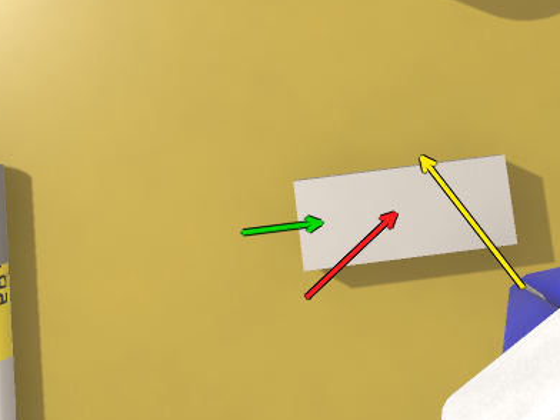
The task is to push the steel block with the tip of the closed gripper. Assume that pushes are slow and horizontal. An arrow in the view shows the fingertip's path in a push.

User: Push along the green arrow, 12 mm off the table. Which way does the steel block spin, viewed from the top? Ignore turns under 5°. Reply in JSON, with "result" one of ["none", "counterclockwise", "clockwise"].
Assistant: {"result": "none"}
